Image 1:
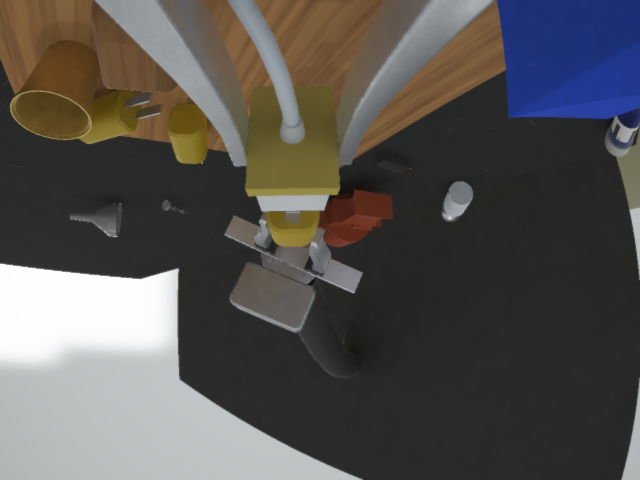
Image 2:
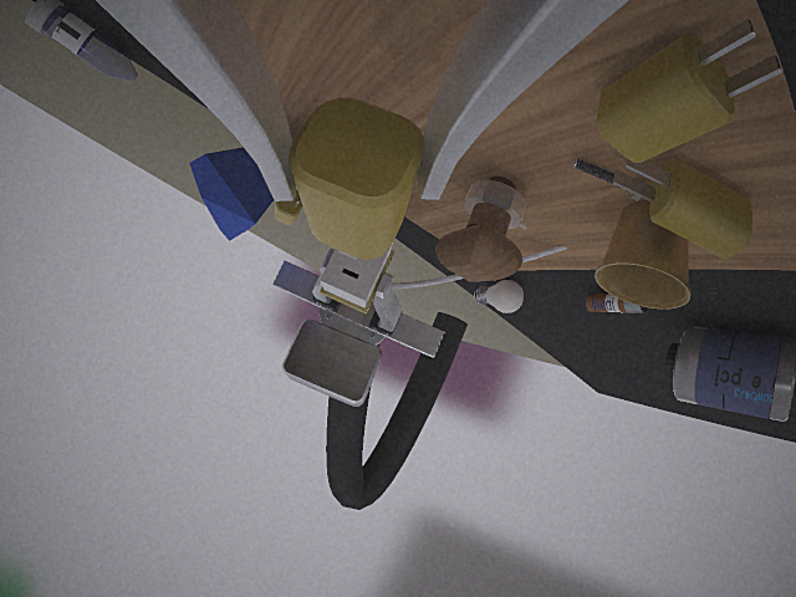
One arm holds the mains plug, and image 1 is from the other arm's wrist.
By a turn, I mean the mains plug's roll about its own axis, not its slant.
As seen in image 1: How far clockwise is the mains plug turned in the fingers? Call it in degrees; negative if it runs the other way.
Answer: -26
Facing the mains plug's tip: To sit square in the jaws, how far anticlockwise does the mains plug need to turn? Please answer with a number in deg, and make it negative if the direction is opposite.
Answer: -26
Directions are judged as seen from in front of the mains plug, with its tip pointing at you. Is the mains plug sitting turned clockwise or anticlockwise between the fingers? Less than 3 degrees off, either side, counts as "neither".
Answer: Anticlockwise
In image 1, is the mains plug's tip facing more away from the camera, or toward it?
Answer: Toward
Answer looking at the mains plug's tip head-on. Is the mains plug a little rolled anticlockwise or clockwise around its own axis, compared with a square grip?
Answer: Anticlockwise
